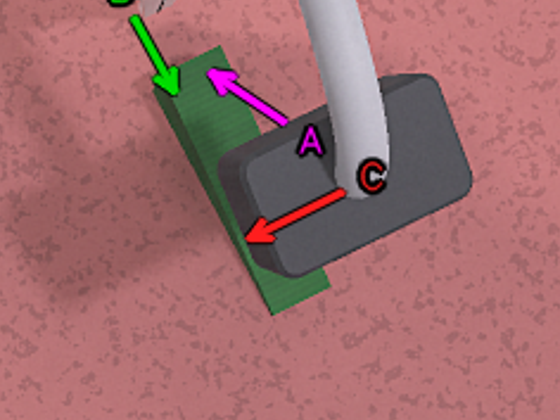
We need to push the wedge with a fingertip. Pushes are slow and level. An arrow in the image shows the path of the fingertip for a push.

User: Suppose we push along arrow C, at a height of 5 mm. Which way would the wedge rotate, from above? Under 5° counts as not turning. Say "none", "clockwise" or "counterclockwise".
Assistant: clockwise

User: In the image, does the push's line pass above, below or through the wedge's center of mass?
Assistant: Below it

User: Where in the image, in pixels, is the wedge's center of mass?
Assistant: [228, 155]

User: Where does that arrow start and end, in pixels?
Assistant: From [341, 192] to [250, 238]
